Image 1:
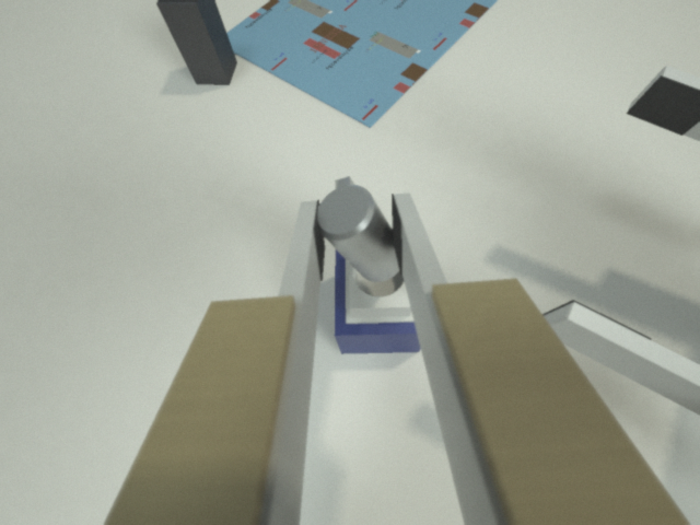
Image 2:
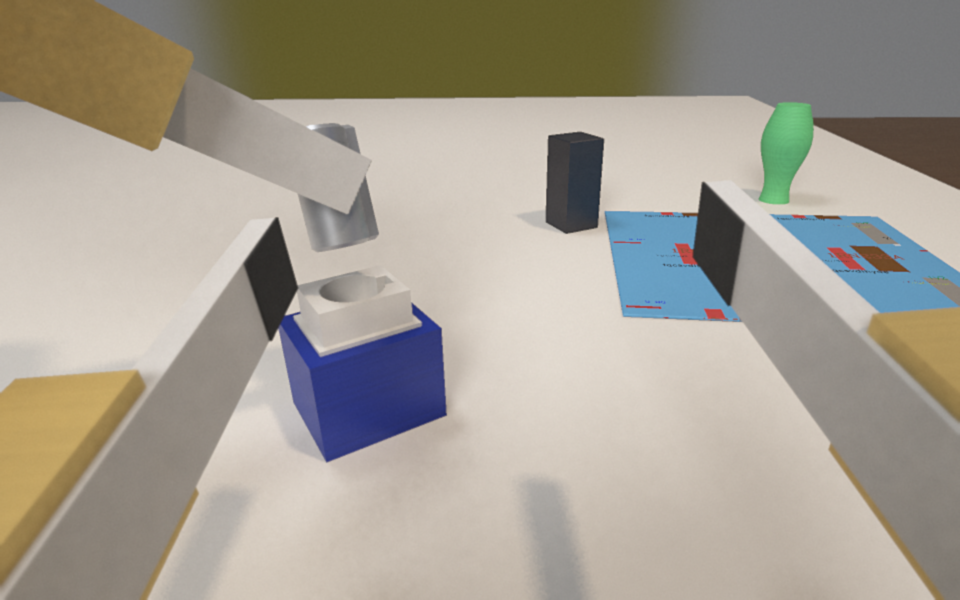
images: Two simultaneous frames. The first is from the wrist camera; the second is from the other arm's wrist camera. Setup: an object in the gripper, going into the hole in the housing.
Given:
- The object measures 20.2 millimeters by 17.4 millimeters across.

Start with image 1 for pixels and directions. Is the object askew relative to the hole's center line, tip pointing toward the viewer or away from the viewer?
away
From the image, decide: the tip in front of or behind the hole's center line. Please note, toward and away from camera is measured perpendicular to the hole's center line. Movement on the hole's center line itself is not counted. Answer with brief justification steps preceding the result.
Image 1: tip at [380, 259], hole at [379, 272]
Image 2: tip at [341, 246], hole at [352, 287]
Let g be the gap along the axis, d the offset away from image 1's camera, and s the offset to the right in image 1
s ≈ 0.5 mm
In image 1 it looks 4.3 mm out along the axis: 0.41 g + 0.91 d = 4.3
In image 2 it looks 12.4 mm out along the axis: 0.91 g + 0.09 d - 0.4 s = 12.4
Solving: g = 14.0 mm, d = -1.6 mm
Answer: in front
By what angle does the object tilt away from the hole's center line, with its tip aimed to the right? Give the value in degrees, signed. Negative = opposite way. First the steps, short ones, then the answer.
Tip at [380, 259]
30 mm back along its center line: [348, 217]
If it were straight, that would be at [382, 212]
The difference has a component of 34.2 px to the left
At about 3.61 px/mm, that's 34.2 / 3.61 = 9.5 mm
Its tail end leans asin(9.5 / 30) = 18° that way, so its tip points to the right
Answer: +18
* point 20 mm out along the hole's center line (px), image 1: [379, 247]
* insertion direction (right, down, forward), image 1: [0.06, 0.43, 0.90]
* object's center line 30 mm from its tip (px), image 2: [317, 144]
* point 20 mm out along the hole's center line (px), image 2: [344, 226]
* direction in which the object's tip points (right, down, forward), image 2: [0.19, 0.96, 0.19]
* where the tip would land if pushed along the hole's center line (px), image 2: [347, 289]
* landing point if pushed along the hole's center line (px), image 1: [380, 275]
